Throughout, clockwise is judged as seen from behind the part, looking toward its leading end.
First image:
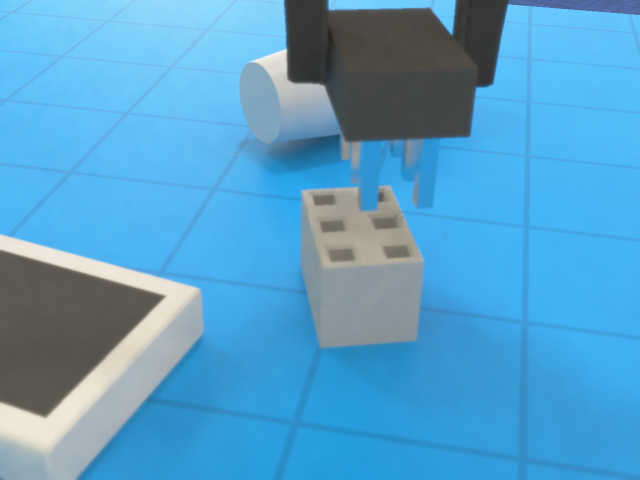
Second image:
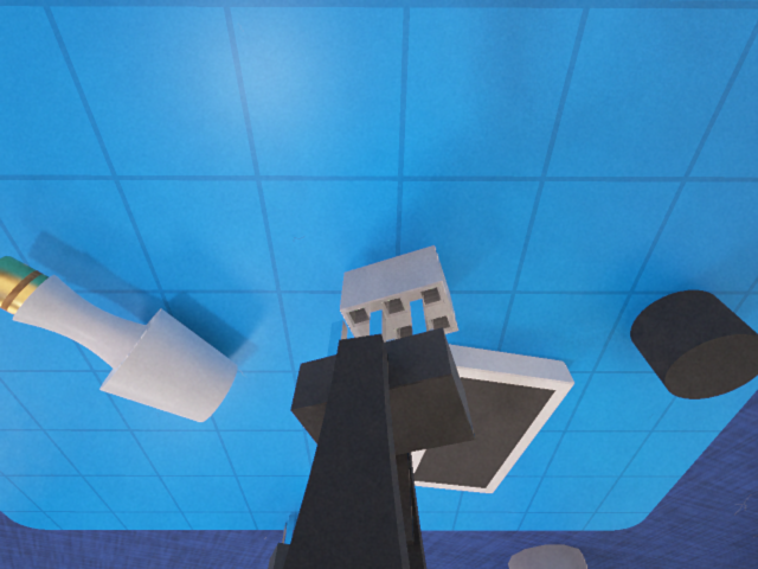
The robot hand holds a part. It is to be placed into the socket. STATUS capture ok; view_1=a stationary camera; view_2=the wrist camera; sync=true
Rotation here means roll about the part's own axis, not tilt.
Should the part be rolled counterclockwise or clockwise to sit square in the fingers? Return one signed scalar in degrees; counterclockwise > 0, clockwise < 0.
-8

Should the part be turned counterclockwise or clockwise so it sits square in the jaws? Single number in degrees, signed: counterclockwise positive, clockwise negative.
-8
